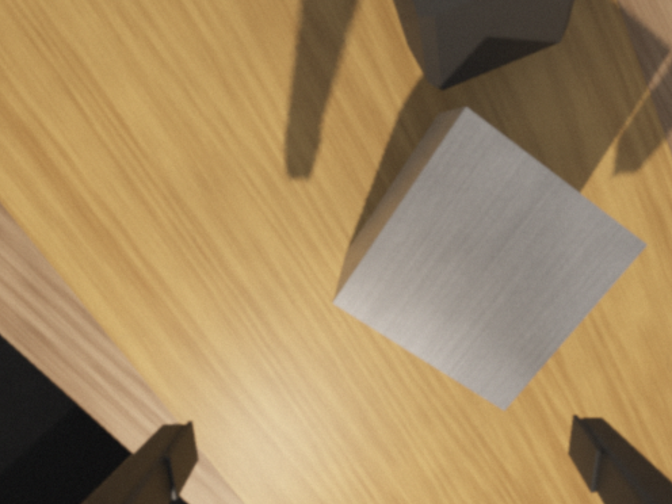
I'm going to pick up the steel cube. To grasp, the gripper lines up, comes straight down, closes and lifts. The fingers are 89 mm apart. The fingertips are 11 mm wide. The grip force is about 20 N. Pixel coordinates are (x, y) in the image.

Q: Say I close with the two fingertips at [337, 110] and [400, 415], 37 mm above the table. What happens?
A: It slips out as the fingers close.
